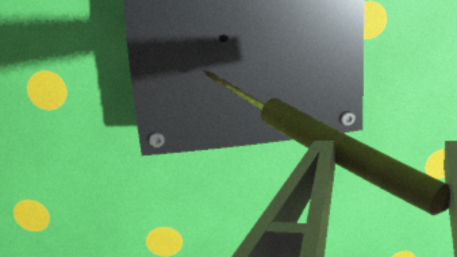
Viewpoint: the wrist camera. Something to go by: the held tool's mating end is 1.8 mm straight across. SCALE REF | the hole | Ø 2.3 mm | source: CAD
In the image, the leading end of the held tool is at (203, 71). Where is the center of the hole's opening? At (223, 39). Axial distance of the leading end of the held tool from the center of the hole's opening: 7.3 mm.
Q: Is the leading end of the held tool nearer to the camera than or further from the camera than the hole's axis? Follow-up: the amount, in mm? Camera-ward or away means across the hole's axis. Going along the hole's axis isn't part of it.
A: 5 mm further
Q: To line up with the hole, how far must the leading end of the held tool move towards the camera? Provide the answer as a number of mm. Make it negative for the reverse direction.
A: 5
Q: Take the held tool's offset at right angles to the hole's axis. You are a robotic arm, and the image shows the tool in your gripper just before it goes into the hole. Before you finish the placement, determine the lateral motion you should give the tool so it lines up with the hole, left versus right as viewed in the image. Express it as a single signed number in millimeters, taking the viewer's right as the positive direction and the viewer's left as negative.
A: +8 mm
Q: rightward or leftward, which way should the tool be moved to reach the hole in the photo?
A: rightward
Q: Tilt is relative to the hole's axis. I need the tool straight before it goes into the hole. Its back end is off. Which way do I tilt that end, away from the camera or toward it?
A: Toward the camera.
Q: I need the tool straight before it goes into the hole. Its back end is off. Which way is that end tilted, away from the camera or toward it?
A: Away from the camera.
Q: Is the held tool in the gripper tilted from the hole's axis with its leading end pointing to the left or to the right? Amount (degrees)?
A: 26° left
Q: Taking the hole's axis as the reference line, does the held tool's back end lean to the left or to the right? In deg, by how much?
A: 26° right
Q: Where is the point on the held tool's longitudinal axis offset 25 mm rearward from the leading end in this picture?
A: (257, 102)
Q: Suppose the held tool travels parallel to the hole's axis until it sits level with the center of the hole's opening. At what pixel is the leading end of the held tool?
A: (201, 62)
